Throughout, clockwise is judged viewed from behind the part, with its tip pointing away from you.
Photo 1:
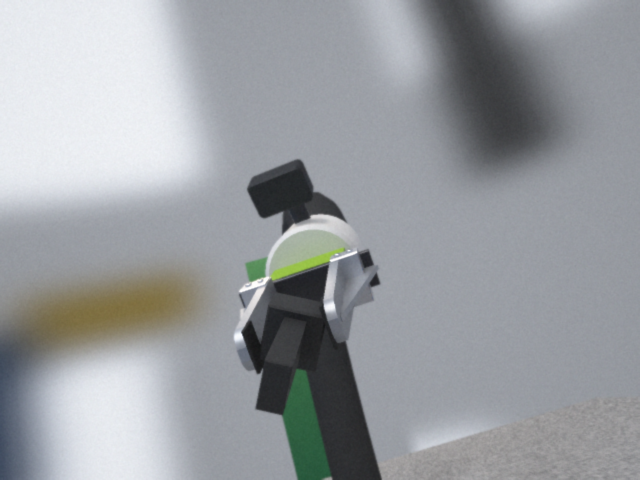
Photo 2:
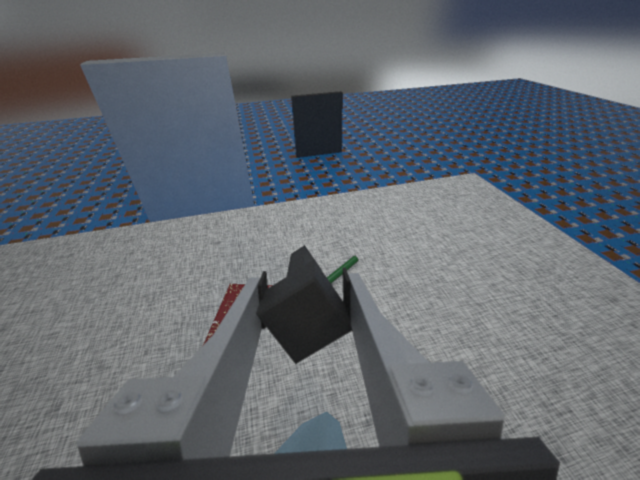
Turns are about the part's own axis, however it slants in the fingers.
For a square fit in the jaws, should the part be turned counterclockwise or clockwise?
Clockwise
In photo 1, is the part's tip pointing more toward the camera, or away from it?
Toward
